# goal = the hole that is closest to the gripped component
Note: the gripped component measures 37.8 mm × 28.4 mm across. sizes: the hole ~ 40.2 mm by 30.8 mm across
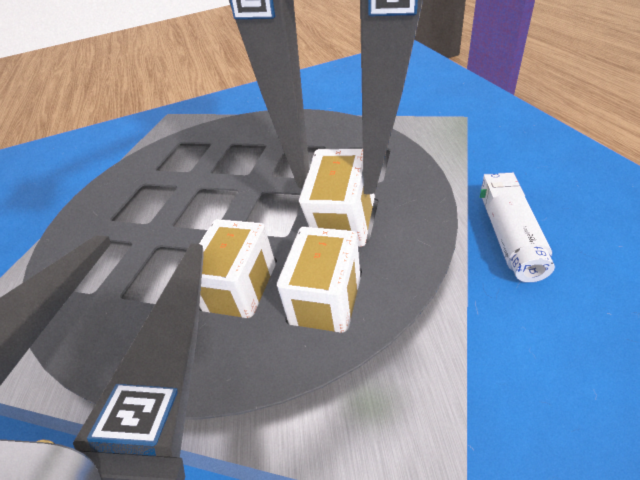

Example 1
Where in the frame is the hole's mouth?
(347, 218)
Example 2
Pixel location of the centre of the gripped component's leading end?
(345, 219)
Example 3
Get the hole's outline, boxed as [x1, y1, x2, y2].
[314, 195, 379, 245]
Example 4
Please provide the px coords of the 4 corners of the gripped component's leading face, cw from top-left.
(330, 195), (373, 196), (363, 246), (316, 243)
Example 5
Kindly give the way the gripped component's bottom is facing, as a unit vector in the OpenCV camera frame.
[0.22, 0.59, 0.78]
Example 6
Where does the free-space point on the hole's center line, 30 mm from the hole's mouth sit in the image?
(343, 176)
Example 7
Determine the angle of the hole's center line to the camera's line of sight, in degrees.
49°
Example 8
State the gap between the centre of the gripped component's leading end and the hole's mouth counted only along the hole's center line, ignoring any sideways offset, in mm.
3.9 mm
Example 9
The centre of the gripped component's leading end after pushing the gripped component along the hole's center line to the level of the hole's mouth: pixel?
(346, 224)
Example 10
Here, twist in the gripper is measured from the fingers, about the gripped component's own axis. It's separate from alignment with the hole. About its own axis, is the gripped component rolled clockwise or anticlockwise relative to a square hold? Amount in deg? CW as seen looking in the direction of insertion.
Anticlockwise, 1°
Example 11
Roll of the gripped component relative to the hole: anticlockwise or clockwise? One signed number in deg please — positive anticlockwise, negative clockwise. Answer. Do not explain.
0
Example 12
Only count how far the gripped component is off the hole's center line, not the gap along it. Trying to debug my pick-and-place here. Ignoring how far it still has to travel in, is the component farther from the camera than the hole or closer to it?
Closer
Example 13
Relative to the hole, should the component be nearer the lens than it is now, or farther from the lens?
Farther
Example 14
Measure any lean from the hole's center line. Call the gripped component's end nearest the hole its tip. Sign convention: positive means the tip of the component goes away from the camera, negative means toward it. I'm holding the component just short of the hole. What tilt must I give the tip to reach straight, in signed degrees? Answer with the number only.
-8
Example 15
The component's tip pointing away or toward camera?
away
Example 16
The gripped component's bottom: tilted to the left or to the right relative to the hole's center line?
Right
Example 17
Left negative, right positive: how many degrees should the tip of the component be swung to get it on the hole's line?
-6°
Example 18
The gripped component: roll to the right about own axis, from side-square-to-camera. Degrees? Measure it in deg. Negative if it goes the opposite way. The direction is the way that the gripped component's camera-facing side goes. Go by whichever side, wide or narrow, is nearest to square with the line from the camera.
-22
